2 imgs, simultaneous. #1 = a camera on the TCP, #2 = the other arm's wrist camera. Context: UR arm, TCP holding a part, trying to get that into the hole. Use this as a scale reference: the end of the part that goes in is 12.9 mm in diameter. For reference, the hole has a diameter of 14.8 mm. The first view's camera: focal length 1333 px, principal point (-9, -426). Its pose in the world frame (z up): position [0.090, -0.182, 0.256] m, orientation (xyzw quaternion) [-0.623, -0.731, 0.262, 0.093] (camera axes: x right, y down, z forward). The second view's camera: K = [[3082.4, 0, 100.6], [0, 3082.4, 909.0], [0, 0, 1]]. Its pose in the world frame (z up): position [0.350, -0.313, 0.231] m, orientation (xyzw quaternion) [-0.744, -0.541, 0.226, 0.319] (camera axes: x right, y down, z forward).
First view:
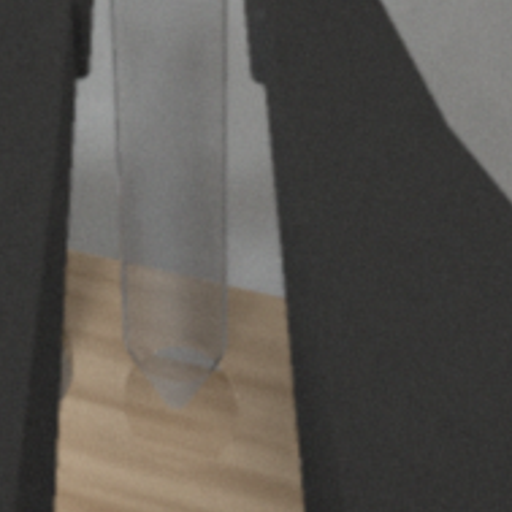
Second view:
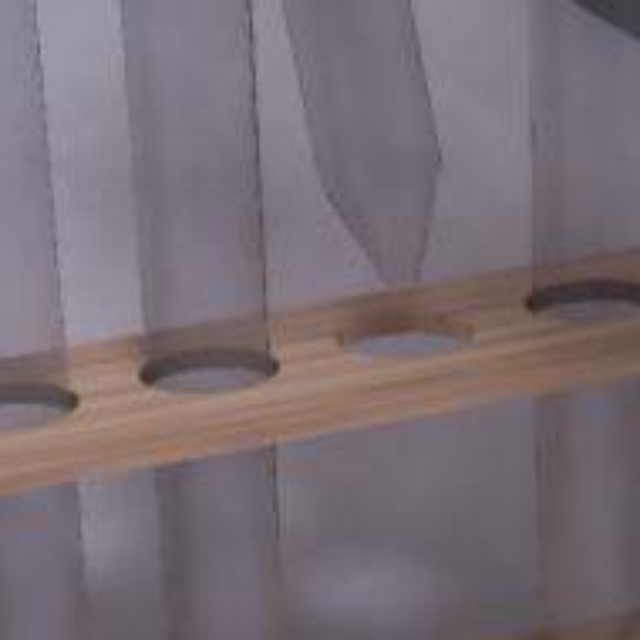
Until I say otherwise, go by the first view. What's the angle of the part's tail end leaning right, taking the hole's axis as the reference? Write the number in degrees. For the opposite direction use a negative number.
3
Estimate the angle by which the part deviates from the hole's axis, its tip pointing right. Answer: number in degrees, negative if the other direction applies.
-3
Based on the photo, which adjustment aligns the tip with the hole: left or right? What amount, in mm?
0.5 mm right
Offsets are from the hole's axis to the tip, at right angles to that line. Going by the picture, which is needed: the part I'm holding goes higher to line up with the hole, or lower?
higher
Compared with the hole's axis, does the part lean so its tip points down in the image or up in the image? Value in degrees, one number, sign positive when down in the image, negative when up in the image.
21
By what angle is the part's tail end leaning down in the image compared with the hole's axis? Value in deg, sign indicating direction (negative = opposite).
-21
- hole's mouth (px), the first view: (180, 403)
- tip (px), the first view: (176, 397)
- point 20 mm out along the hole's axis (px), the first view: (175, 354)
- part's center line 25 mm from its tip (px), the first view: (173, 254)
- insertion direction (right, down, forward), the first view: [0.13, 0.72, 0.68]
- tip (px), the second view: (403, 283)
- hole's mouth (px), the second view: (404, 335)
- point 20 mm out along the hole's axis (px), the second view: (398, 146)
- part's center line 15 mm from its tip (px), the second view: (374, 139)
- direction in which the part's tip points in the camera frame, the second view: [0.22, 0.96, 0.15]
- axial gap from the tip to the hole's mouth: 5.9 mm
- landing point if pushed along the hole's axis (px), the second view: (405, 338)
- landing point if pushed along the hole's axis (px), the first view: (177, 410)
